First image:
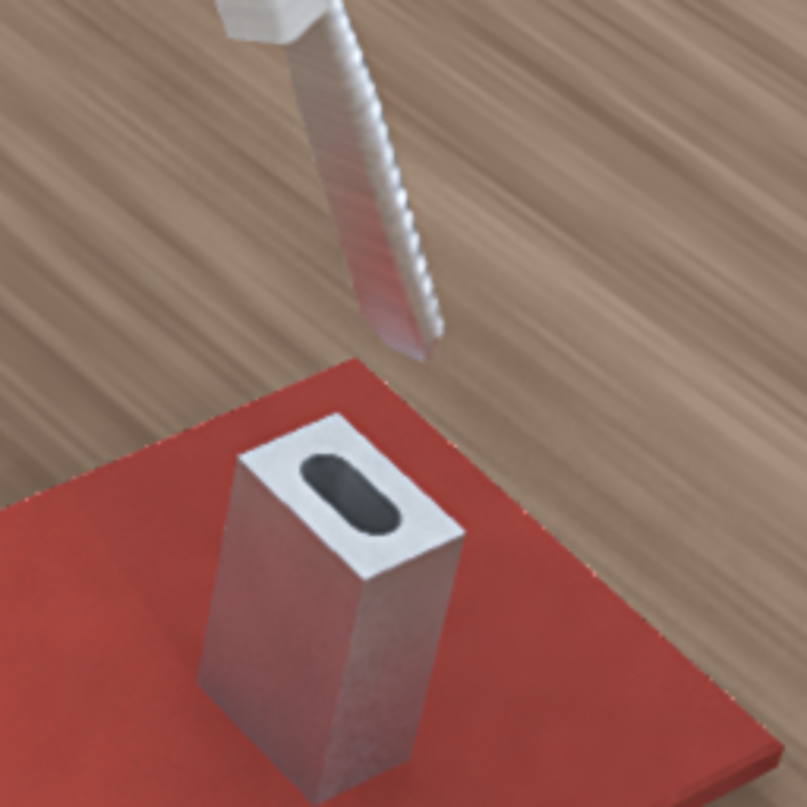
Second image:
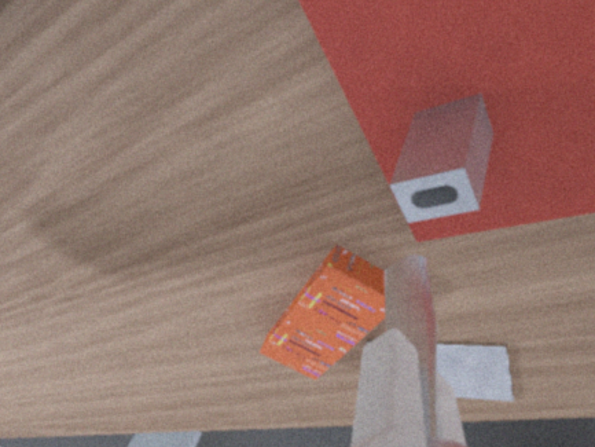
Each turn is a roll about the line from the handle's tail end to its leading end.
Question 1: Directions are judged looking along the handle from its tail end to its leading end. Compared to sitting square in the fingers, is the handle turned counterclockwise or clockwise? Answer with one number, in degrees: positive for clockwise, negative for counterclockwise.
15
